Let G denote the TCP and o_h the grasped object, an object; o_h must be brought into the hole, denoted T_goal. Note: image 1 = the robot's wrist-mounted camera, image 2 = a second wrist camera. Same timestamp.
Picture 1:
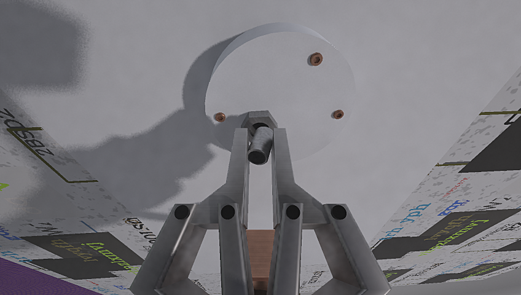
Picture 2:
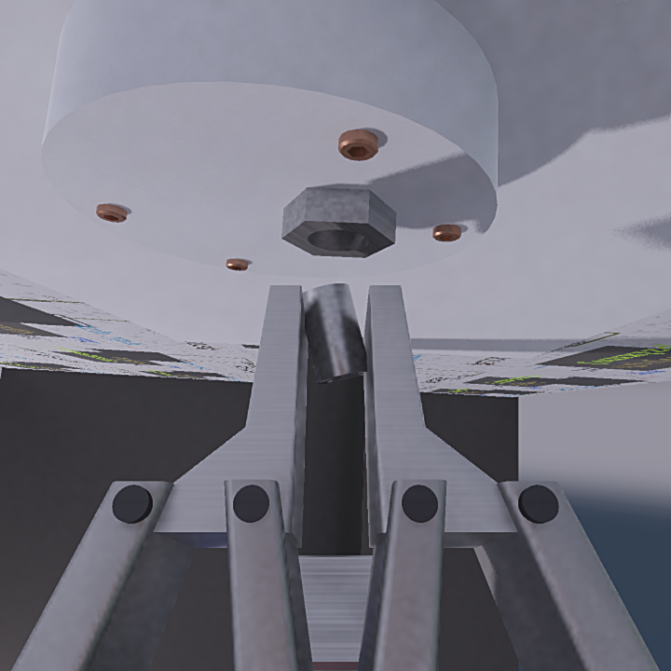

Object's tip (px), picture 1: (264, 134)
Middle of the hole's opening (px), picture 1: (259, 130)
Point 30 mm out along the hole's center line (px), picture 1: (263, 174)
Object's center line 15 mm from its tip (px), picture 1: (257, 155)
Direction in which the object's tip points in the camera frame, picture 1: [0.23, -0.67, 0.71]
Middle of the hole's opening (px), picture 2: (338, 241)
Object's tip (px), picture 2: (323, 292)
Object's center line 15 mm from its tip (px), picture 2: (342, 371)
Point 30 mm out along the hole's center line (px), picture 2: (327, 409)
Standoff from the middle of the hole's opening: 0.009 m
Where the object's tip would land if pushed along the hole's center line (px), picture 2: (326, 248)
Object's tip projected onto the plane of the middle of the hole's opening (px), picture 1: (263, 124)

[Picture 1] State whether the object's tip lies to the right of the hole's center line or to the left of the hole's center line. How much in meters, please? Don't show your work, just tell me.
Right, 0.003 m

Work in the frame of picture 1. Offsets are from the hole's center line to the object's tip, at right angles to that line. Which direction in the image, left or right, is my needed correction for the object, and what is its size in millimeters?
Left, 3 mm

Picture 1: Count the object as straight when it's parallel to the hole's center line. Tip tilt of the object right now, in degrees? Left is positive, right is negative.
-17°

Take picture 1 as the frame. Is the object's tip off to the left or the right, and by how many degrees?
The right, 17°

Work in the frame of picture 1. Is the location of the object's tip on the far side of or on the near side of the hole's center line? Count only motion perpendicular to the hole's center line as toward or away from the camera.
Near side

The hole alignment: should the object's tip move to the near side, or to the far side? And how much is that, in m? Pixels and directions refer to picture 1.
Far side, 0.004 m
